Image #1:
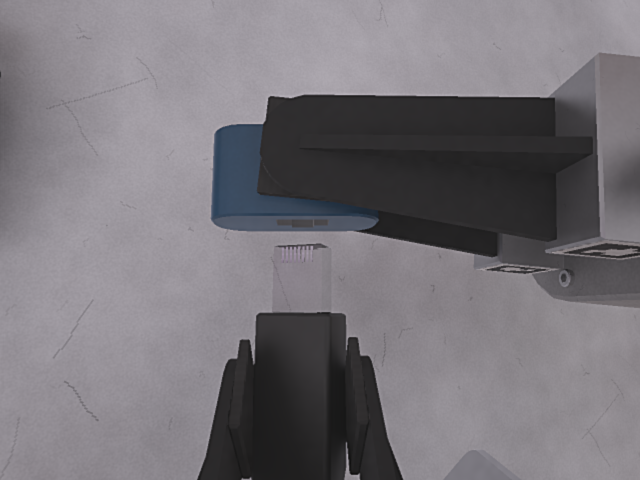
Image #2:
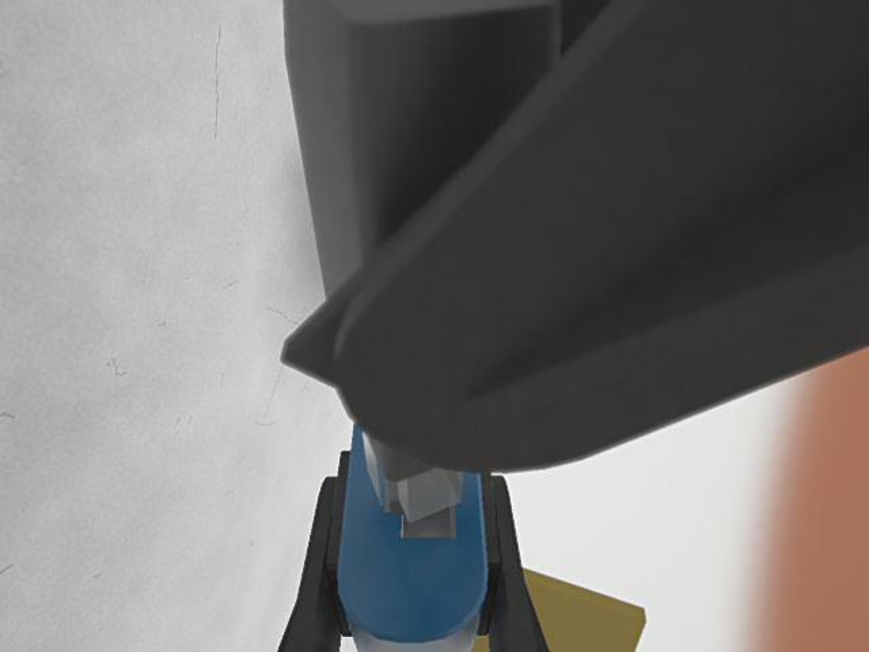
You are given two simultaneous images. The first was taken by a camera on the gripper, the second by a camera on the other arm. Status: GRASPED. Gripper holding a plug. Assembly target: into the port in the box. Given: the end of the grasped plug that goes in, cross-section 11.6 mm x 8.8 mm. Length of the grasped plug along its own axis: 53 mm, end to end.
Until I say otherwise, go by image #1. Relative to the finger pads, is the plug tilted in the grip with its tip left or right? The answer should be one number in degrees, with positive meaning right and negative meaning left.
2
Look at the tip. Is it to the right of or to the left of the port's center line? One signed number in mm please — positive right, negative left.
0
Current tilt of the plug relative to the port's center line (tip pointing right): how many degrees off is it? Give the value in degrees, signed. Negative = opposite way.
1
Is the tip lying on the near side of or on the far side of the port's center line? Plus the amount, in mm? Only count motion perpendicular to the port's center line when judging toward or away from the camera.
far side, 2 mm
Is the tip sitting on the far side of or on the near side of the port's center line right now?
far side
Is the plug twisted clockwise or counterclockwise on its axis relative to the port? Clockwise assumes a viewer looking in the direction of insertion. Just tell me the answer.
counterclockwise
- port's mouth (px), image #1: (302, 222)
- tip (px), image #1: (303, 246)
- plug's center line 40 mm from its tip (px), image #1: (300, 432)
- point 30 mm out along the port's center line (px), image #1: (302, 358)
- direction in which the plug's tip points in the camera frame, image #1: [0.01, -0.99, 0.17]
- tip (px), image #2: (416, 473)
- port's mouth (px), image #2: (428, 492)
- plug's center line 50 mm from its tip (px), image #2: (408, 36)
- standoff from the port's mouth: 5 mm
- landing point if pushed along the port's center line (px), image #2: (416, 493)
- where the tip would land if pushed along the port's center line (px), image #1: (303, 224)
